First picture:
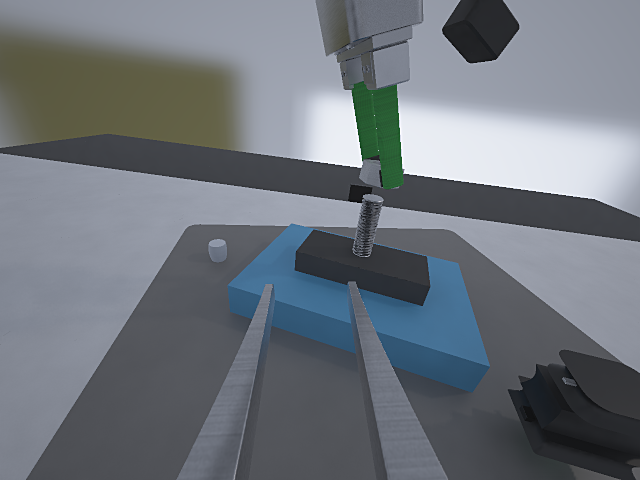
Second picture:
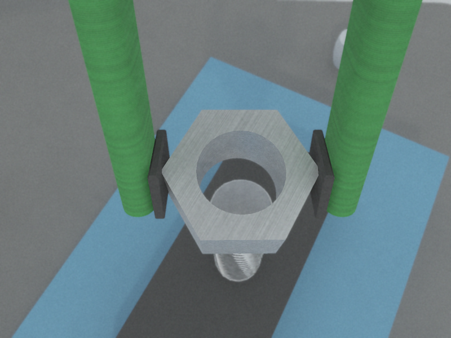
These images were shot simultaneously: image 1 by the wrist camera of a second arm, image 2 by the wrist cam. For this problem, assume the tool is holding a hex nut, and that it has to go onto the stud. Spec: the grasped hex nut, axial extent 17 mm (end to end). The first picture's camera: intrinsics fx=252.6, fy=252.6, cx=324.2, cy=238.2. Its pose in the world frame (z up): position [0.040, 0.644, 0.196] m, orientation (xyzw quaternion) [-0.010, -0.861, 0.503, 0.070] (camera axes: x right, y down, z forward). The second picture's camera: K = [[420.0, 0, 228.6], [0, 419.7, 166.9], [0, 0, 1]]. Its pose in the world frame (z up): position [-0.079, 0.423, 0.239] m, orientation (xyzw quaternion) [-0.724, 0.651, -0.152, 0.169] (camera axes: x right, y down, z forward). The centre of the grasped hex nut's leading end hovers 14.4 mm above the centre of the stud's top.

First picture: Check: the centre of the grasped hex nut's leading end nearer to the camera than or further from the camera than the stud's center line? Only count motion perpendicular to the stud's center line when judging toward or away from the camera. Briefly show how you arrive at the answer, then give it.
The first picture: leading end at [378, 183], stud at [373, 197]
The second picture: leading end at [237, 193], stud at [241, 207]
Let g be the gap along the axis, d the offset away from the first picture's camera, and s the offset to the right in the first picture
s ≈ 1.9 mm
In the first picture it looks 13.4 mm out along the axis: 0.95 g + 0.31 d = 13.4
In the second picture it looks -1.2 mm across the axis (right is positive): 0.94 d - 0.35 s = -1.2
Solving: g = 14.3 mm, d = -0.6 mm
Answer: Nearer
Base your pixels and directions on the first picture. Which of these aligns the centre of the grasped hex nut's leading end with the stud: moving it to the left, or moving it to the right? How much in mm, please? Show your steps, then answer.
Leading end at [378, 183], stud at [373, 197]
Gap along the axis ≈ 14.4 mm
Pushed straight on, it lands at [375, 198]
Its miss has a component of 2.0 px to the right
Scale that way ≈ 1.08 px/mm
Offset = 2.0 / 1.08 = 1.9 mm
Answer: 1.9 mm left
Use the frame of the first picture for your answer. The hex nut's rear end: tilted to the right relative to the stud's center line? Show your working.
Leading end at [378, 183]
10 mm back along its center line: [381, 172]
If it were straight, that would be at [380, 172]
The difference has a component of 0.7 px to the right
At about 1.14 px/mm, that's 0.7 / 1.14 = 0.6 mm
Its rear end leans asin(0.6 / 10) = 3° that way, so its leading end points to the left
Answer: Yes
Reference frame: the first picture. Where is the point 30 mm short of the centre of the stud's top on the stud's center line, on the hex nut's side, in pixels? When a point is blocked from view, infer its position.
[380, 165]
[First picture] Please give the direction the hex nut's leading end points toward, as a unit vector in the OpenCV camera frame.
[-0.19, 0.88, 0.44]
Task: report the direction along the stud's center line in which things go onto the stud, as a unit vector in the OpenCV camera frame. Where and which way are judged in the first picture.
[-0.11, 0.87, 0.48]
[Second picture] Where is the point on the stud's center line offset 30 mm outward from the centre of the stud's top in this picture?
[244, 162]
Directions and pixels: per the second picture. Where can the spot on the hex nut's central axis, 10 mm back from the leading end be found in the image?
[239, 181]
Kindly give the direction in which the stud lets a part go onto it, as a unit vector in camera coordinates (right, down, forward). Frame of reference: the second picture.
[0.00, 0.44, 0.90]
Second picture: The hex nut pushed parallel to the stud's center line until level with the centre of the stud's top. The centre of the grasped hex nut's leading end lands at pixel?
[236, 212]
